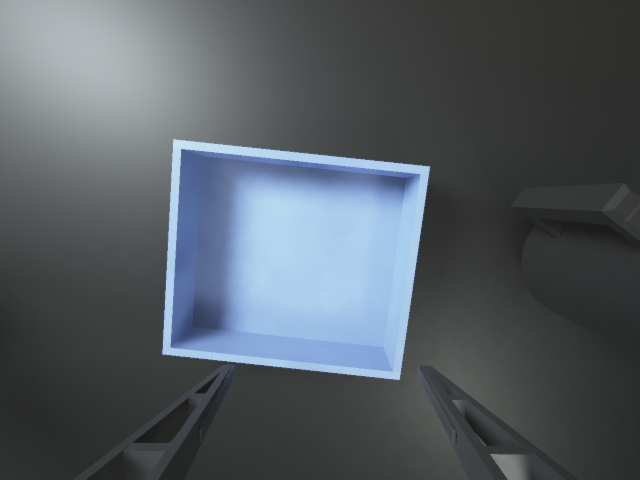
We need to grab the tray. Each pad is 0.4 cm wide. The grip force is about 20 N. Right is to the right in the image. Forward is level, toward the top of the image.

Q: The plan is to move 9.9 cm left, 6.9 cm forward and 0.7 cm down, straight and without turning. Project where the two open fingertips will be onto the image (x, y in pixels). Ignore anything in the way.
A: (2, 204) and (181, 204)

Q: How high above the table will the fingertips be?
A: 5.9 cm

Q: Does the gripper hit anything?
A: No.
